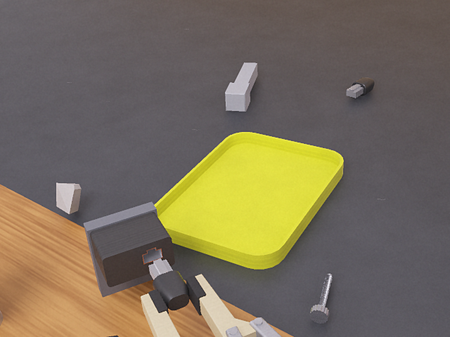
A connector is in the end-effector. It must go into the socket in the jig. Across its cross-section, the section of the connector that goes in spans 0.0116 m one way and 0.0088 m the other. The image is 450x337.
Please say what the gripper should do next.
It's lined up and straight, so push it straight in.
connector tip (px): [157, 266]
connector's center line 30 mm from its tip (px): [175, 296]
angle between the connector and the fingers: 0 degrees
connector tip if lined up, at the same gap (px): [158, 266]
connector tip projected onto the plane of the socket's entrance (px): [152, 256]
